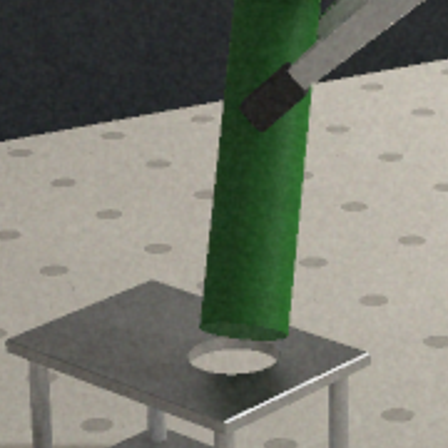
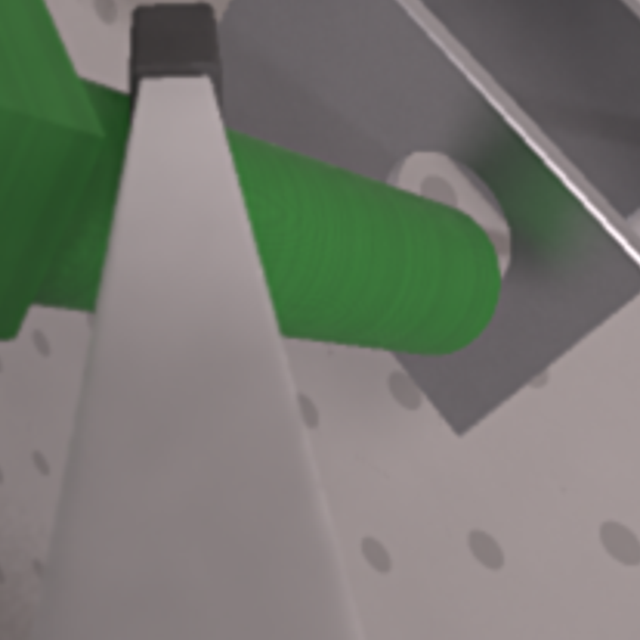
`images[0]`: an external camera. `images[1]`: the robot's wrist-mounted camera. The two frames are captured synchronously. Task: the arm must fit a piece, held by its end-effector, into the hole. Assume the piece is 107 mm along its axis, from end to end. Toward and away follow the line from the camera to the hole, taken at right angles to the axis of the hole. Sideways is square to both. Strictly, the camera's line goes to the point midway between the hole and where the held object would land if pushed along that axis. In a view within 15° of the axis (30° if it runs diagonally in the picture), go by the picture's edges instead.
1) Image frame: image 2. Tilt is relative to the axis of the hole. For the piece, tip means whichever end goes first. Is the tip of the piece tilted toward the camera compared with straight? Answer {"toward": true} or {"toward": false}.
{"toward": false}
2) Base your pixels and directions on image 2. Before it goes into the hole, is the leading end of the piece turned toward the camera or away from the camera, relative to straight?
away
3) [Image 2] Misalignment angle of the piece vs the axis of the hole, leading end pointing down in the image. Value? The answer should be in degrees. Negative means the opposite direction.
20
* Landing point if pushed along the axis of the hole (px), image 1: (244, 362)
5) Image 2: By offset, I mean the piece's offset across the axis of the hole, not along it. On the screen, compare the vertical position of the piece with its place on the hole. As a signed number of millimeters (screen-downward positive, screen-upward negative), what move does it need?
-5.1 mm
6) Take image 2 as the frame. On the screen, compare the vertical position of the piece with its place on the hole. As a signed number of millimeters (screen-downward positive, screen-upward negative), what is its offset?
+5.1 mm
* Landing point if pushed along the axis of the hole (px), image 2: (462, 254)
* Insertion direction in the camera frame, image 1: [0.02, 0.95, 0.33]
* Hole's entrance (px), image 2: (444, 222)
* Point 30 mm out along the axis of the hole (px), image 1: (230, 238)
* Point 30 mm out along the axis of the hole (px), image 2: (313, 314)
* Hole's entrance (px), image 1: (233, 355)
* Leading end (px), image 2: (430, 278)
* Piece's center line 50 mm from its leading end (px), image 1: (264, 129)
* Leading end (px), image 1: (243, 331)
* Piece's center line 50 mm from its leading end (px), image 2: (231, 230)
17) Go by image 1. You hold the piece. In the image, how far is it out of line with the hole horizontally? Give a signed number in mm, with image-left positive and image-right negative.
-2.5 mm
